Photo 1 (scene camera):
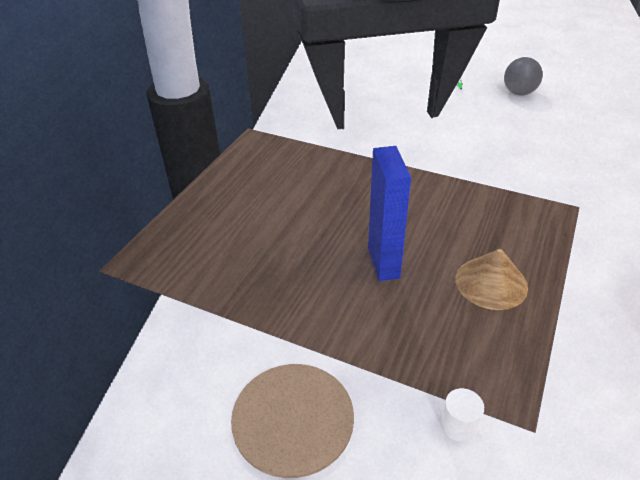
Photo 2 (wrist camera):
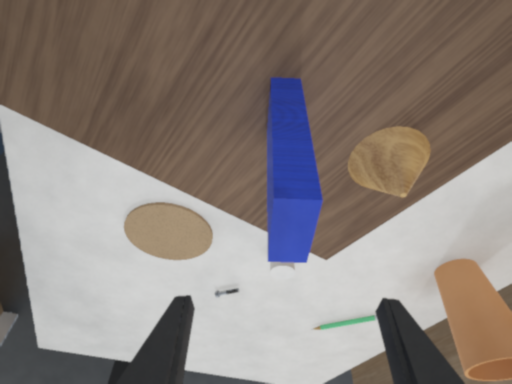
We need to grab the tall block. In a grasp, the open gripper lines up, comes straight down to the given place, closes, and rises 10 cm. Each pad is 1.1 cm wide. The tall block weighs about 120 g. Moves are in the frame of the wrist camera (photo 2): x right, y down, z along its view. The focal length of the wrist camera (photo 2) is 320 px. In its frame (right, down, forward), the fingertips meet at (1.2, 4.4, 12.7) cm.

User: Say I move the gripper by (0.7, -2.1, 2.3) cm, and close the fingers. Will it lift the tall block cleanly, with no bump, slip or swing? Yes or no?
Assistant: No

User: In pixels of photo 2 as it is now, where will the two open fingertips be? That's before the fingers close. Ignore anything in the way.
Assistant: (217, 239) and (374, 241)

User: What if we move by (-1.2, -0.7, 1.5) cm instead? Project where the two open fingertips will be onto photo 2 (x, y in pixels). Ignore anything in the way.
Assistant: (173, 273) and (337, 275)

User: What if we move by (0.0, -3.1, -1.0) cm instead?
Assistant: (188, 226) and (388, 228)

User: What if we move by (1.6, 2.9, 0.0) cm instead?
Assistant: (234, 372) and (419, 376)

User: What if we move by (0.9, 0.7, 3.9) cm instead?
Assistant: (224, 290) and (366, 292)

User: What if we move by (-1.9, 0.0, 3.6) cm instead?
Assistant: (169, 277) and (312, 279)

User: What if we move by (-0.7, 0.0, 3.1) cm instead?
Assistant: (190, 279) and (338, 281)

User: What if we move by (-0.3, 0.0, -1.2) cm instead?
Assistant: (178, 312) and (382, 315)
